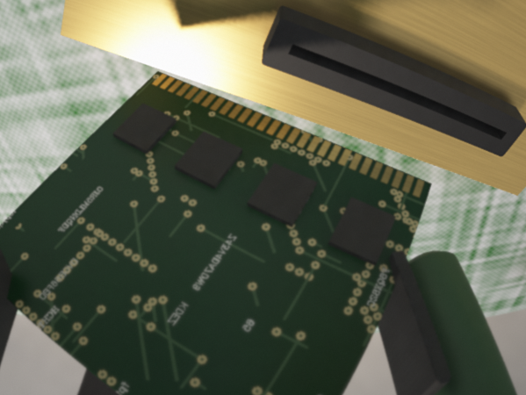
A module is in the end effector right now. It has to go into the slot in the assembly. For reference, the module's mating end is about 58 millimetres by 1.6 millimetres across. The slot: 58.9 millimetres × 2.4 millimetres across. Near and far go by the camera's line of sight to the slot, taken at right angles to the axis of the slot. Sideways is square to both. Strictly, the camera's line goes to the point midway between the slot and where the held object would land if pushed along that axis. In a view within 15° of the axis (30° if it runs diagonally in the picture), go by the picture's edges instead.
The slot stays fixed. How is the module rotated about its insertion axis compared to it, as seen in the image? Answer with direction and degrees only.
counterclockwise 17 degrees
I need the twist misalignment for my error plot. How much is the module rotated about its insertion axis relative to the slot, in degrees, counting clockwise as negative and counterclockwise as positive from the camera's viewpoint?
17°
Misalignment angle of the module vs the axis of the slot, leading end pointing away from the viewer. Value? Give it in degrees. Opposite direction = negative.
-1
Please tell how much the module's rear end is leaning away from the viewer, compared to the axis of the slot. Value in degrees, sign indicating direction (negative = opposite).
1
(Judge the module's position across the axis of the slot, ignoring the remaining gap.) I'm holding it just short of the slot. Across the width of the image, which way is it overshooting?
To the left.
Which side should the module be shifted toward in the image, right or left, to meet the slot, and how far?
Right, 26.6 mm
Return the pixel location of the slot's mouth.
(412, 96)
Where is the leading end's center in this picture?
(283, 124)
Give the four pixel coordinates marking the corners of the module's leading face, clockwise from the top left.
(161, 71), (427, 180), (424, 186), (162, 77)
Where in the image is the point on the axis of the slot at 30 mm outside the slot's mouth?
(448, 198)
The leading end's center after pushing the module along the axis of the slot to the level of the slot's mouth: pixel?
(284, 83)
